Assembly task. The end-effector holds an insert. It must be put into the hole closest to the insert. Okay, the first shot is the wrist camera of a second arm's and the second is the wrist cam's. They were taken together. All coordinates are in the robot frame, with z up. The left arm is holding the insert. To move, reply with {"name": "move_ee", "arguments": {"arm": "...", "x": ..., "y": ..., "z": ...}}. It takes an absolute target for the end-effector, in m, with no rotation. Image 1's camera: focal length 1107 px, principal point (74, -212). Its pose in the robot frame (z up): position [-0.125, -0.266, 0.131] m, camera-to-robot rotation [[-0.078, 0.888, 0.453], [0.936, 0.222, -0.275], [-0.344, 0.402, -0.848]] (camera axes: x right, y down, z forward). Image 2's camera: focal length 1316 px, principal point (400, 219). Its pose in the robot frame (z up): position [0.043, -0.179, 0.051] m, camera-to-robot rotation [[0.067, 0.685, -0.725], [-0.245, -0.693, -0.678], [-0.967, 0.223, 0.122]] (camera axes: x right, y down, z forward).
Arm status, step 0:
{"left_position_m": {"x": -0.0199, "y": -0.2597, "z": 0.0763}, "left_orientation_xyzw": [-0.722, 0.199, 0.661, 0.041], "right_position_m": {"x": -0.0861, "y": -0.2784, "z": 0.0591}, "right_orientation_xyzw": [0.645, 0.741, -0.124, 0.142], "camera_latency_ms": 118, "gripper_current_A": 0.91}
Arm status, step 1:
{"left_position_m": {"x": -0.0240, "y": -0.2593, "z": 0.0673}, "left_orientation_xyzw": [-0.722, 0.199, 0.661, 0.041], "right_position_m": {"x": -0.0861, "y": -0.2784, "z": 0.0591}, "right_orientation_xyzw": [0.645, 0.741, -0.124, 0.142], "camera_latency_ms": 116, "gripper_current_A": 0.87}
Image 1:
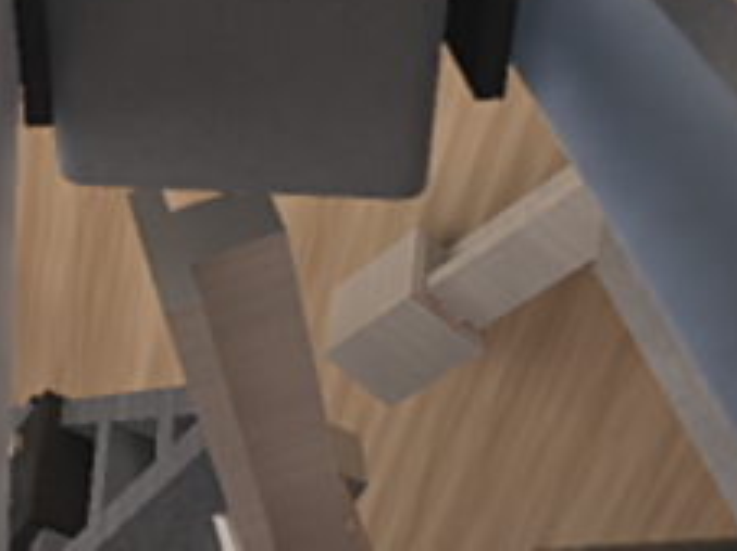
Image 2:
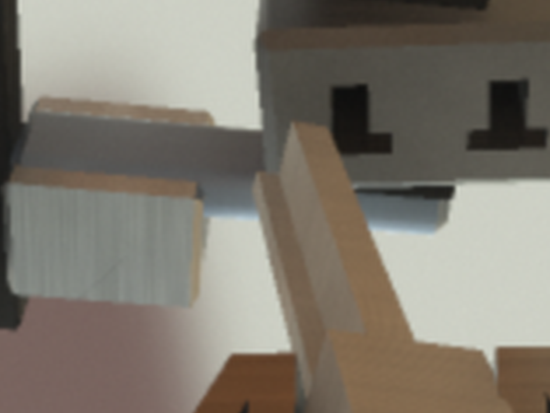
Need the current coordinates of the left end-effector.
{"x": -0.0240, "y": -0.2593, "z": 0.0673}
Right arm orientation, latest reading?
[0.645, 0.741, -0.124, 0.142]
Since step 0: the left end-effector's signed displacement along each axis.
{"x": -0.0041, "y": 0.0004, "z": -0.0090}
